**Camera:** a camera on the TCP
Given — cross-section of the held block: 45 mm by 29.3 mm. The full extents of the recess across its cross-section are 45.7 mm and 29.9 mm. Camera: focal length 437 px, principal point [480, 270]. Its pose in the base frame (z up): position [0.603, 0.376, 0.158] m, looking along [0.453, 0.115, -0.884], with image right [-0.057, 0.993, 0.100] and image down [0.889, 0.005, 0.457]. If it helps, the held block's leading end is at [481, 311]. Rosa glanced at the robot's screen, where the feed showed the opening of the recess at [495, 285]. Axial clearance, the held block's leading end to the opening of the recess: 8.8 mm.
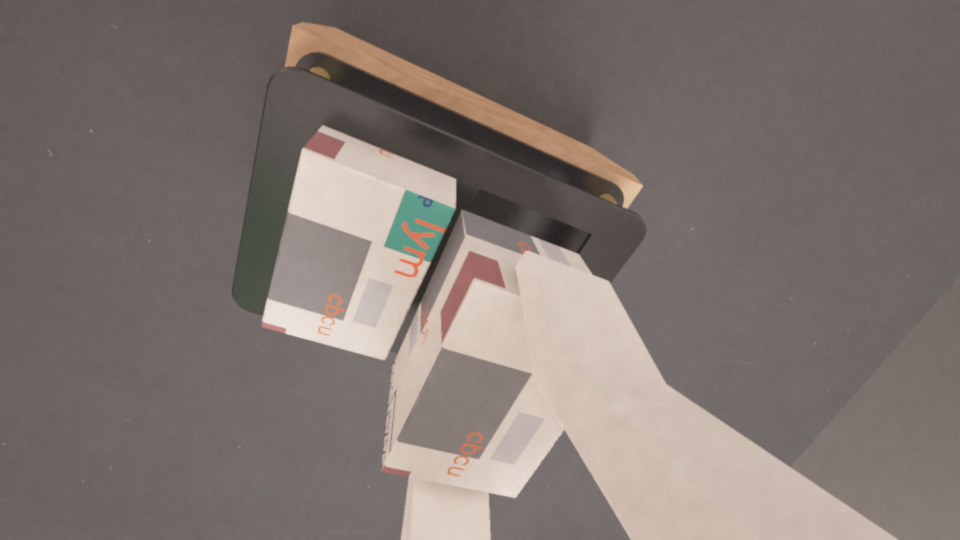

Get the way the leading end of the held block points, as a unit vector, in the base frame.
[-0.02, 0.00, -1.00]
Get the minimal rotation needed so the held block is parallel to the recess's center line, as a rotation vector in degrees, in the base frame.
[3, 6, 0]
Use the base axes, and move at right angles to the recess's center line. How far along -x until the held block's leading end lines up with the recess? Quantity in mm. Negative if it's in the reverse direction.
1.5
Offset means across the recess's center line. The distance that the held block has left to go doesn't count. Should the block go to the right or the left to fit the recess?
It should go to the right.
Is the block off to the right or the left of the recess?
It's off to the left.
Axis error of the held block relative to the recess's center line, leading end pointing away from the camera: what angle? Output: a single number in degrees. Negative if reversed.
6.0
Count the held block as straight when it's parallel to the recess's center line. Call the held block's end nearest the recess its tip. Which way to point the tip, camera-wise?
Toward the camera.
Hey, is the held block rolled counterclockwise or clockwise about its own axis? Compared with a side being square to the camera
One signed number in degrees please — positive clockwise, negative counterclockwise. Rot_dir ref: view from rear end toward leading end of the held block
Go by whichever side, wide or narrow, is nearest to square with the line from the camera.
32.7
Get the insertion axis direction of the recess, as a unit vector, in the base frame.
[-0.13, 0.05, -0.99]
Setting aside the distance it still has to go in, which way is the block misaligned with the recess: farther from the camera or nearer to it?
Farther
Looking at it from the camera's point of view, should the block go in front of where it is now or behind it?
front
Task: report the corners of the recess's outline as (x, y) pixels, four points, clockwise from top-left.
[479, 188], [592, 234], [507, 358], [410, 330]
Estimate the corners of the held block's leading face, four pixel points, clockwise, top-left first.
[462, 211], [575, 254], [495, 390], [395, 363]
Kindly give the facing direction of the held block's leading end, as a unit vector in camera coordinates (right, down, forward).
[-0.10, -0.47, 0.87]
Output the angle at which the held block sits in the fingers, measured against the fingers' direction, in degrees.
8.8
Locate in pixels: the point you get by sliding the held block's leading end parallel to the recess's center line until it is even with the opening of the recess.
[479, 289]
